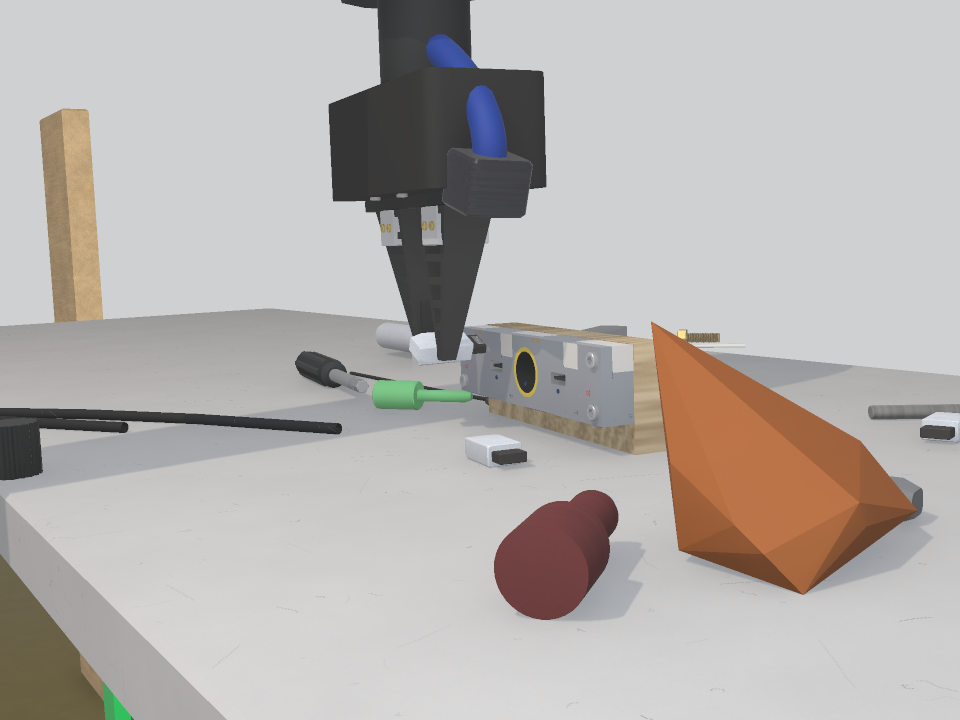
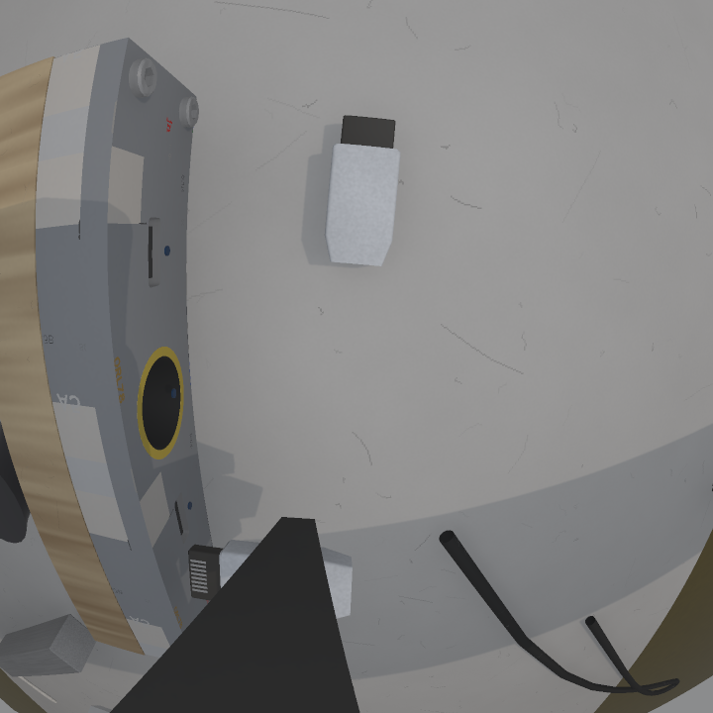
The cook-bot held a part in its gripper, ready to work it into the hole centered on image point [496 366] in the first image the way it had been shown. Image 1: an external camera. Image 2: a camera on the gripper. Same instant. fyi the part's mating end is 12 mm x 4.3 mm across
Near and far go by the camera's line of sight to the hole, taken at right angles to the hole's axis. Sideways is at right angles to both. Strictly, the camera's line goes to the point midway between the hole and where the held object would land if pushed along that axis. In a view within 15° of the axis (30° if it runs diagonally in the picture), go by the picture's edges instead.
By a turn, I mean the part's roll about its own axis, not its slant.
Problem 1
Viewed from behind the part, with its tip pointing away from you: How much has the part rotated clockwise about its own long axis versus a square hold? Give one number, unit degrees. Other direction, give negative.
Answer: 23
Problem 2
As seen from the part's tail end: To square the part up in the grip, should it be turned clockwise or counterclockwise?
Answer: counterclockwise
